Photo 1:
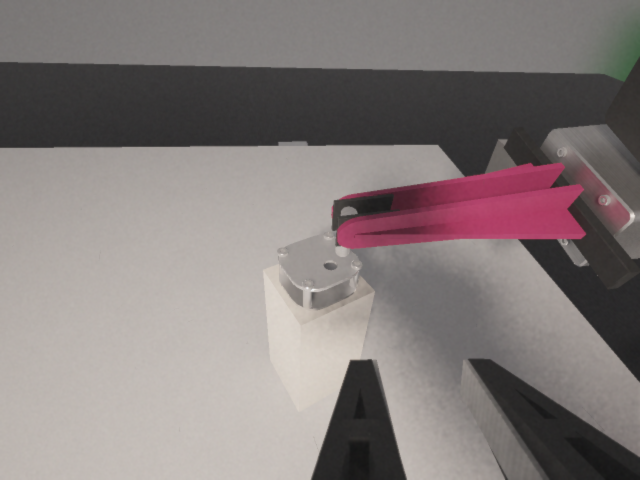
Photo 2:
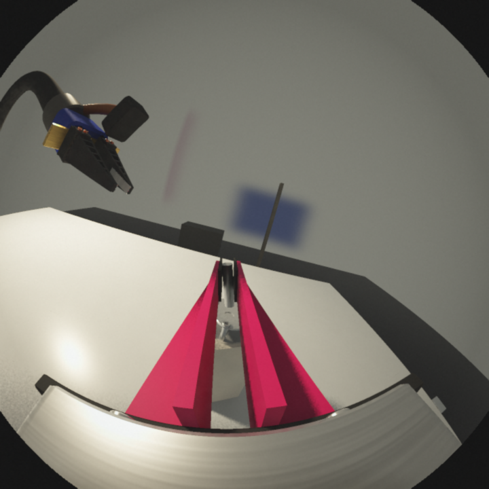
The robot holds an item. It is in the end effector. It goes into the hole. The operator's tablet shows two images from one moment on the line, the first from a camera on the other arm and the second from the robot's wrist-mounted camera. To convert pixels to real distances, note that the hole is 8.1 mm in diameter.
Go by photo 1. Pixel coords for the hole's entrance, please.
[330, 265]
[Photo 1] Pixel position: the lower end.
[342, 250]
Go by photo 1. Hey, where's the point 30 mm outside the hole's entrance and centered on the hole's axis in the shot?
[334, 223]
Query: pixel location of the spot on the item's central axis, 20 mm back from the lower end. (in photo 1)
[346, 230]
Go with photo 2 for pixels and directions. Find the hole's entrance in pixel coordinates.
[229, 314]
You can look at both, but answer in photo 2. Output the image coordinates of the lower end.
[229, 305]
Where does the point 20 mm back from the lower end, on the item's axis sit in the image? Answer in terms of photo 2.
[228, 281]
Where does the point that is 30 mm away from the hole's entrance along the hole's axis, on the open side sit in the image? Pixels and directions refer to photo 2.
[238, 283]
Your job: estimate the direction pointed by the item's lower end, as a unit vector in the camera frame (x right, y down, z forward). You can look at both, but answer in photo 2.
[0.03, 0.98, 0.20]
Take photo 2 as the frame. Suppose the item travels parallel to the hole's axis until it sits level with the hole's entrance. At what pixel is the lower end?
[226, 317]
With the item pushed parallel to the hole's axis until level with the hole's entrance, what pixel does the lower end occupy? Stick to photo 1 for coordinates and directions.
[340, 267]
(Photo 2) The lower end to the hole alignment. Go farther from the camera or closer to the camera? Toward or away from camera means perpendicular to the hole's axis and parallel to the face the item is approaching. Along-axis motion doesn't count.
Farther
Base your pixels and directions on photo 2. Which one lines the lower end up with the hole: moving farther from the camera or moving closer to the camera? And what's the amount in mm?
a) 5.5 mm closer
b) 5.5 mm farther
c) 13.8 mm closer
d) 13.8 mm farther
b
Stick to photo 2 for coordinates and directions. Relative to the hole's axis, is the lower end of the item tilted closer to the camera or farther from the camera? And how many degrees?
1° closer
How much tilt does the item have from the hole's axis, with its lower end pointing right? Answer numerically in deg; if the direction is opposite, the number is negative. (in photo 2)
17
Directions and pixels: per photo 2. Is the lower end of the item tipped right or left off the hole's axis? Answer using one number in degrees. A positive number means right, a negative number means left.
17
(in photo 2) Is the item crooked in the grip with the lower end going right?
Yes
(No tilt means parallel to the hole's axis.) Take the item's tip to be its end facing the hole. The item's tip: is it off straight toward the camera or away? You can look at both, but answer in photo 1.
Away, by 17°.
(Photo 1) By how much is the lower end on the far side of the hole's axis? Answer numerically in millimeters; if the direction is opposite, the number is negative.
-0.9
